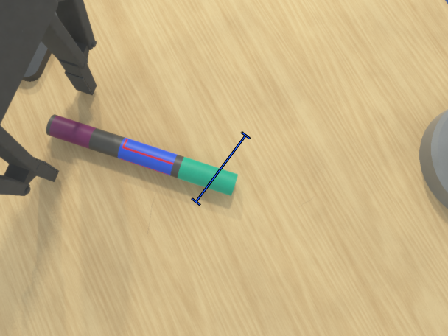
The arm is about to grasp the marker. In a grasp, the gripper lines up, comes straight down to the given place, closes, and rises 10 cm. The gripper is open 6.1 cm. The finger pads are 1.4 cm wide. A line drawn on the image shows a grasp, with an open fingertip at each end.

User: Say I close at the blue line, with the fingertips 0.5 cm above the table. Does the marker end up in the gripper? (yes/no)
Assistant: yes
